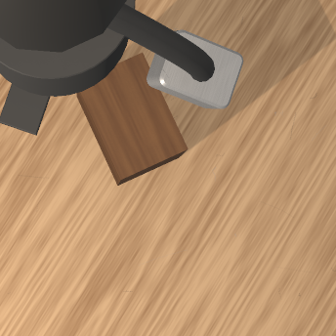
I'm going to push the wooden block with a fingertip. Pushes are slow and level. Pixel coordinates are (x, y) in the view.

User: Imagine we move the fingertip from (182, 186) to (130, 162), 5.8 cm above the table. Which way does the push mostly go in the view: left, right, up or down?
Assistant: left

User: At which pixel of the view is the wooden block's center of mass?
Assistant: (129, 121)

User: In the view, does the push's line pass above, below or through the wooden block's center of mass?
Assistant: Below it

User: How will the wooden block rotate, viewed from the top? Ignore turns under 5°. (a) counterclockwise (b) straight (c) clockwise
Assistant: c
